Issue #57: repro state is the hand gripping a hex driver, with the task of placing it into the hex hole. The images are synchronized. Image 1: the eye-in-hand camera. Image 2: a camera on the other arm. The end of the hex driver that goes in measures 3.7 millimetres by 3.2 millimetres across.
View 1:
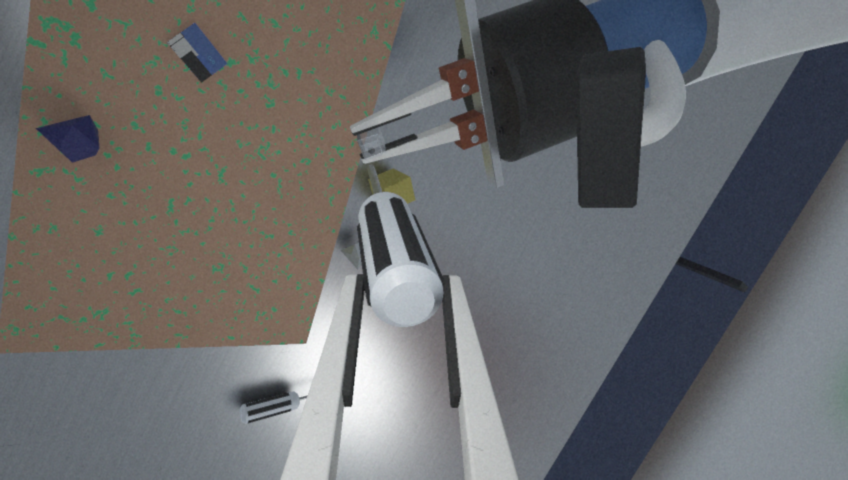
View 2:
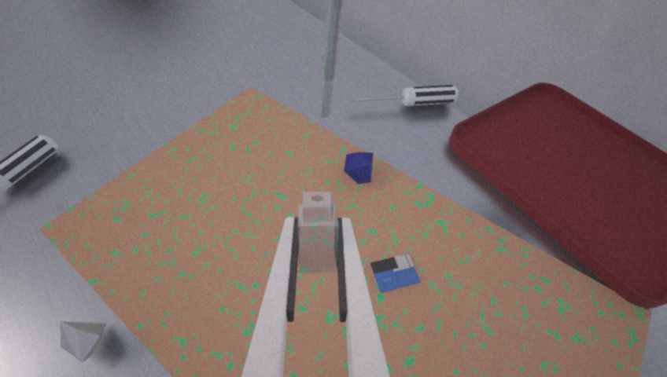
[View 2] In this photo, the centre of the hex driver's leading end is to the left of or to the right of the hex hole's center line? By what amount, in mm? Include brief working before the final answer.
Tip at (322,115), hex hole at (317,198)
Gap along the axis ≈ 25.3 mm
Pushed straight in, it lands at (322,198)
Its miss has a component of 4.6 px to the right
Scale that way ≈ 3.31 px/mm
Offset = 4.6 / 3.31 = 1.4 mm
So: 1.4 mm right

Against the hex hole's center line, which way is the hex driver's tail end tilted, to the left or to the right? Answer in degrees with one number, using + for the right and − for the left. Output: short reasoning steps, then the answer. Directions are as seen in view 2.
Tip at (322,115)
20 mm back along its center line: (331,35)
If it were straight, that would be at (323,34)
The difference has a component of 8.2 px to the right
At about 4.18 px/mm, that's 8.2 / 4.18 = 2.0 mm
Its tail end leans asin(2.0 / 20) = 6° that way, so its tip points to the left
So: 6

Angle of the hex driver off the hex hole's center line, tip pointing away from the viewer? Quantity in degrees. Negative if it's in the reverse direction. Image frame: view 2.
6

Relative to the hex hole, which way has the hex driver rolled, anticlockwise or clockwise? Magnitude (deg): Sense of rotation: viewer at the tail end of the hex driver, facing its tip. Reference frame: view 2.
Hard to tell from this view: somewhere between 41 degrees clockwise and 7 degrees clockwise. I'd look again from closer, or from another side.
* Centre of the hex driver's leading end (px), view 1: (370,167)
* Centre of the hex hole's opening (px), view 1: (371,150)
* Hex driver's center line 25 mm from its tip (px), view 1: (375,184)
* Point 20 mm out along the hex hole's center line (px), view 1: (371,165)
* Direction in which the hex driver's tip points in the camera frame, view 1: [-0.17, -0.44, 0.88]
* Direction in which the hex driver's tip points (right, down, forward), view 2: [-0.11, 0.83, 0.54]
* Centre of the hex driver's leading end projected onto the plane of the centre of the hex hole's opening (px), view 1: (370,148)
